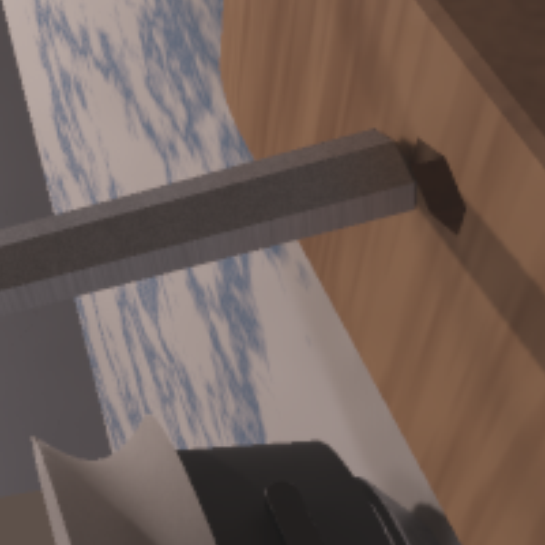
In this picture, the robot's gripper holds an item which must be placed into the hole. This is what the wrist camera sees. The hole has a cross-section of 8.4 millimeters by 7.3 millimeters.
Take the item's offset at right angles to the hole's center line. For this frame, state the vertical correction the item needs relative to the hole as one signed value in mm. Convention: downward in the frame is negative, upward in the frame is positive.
-2 mm

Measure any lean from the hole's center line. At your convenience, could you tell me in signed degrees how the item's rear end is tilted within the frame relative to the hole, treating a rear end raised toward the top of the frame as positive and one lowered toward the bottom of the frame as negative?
-3.1°

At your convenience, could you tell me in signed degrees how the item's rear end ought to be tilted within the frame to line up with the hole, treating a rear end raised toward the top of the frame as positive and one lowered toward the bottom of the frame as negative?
+3.1°

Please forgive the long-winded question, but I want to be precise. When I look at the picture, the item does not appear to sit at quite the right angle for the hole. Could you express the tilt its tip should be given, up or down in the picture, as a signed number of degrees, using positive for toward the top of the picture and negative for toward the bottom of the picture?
-3.1°

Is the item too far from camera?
Yes

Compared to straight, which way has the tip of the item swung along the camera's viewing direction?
Toward the camera

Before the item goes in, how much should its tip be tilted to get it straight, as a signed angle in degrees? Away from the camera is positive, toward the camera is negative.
+4.3°

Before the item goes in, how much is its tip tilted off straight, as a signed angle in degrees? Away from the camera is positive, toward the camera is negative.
-4.3°
